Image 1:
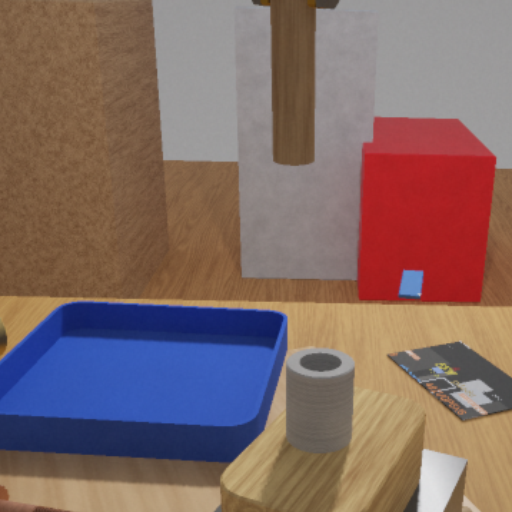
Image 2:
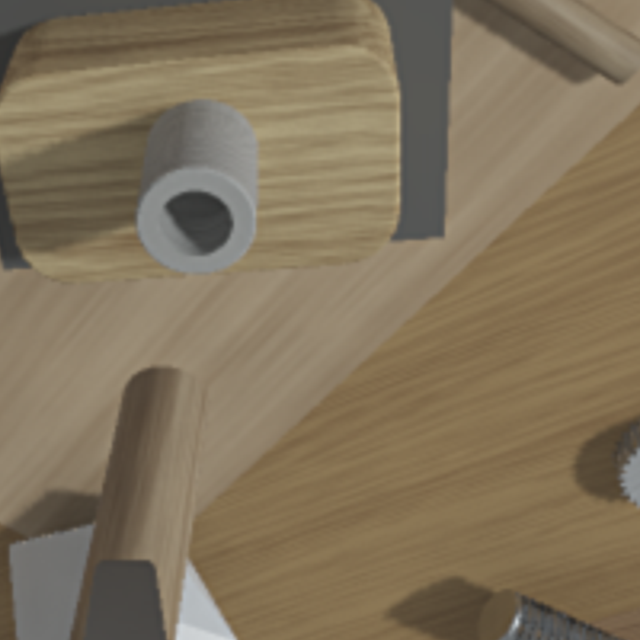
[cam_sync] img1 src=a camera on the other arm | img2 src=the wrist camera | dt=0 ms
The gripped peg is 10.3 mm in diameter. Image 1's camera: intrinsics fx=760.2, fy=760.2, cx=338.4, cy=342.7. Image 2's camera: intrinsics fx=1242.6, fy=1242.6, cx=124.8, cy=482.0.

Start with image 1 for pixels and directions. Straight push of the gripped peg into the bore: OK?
No. Tilt the gripped peg's back end 3° away from the viewer, pivoting on its tip. Shift the gripped peg 0.75 cm to the right and 0.31 cm toward the viewer. Then push it straight in.
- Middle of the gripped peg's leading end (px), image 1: (293, 160)
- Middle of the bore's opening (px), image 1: (320, 361)
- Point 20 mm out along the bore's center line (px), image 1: (321, 293)
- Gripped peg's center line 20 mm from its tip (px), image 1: (293, 75)
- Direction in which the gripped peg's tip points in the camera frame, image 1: [-0.02, 0.88, 0.47]
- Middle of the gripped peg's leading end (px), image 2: (165, 400)
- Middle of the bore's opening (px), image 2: (195, 223)
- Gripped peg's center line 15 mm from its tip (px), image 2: (150, 487)
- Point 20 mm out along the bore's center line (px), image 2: (189, 296)
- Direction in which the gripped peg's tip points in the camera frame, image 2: [0.14, -0.69, 0.71]
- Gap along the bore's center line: 5.42 cm
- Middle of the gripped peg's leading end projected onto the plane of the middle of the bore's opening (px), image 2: (188, 177)
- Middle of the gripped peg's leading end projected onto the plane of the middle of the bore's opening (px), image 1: (293, 356)

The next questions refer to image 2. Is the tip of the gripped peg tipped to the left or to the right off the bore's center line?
Right
